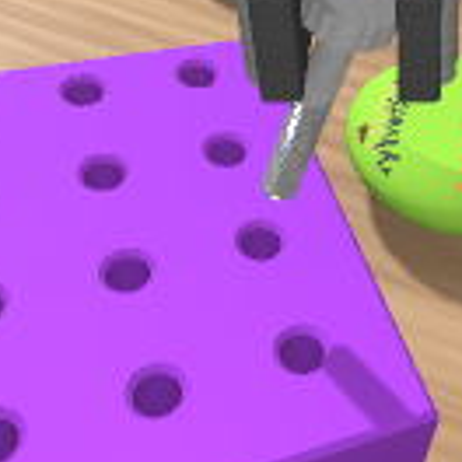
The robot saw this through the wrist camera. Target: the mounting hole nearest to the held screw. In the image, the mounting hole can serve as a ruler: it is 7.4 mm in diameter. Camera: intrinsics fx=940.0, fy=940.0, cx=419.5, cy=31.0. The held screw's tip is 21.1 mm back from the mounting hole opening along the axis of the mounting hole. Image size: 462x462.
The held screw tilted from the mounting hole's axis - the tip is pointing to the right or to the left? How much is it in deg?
Left, 10.3 degrees
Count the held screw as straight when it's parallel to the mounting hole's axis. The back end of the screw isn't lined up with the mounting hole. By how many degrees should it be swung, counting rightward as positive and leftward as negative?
-10.3°
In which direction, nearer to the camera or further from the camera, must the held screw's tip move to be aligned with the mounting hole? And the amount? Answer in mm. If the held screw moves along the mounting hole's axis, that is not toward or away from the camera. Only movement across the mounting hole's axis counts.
Further, 6.3 mm
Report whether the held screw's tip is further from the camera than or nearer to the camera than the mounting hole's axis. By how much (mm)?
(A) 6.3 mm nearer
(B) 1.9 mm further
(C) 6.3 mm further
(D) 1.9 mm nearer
A
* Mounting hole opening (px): (261, 240)
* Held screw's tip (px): (279, 187)
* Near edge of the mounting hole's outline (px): (259, 256)
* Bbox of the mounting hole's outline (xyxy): [240, 224, 282, 256]
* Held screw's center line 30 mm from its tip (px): (332, 53)
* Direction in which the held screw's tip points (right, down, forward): [-0.34, 0.74, 0.58]
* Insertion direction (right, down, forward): [-0.17, 0.78, 0.60]
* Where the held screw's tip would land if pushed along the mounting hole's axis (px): (269, 269)
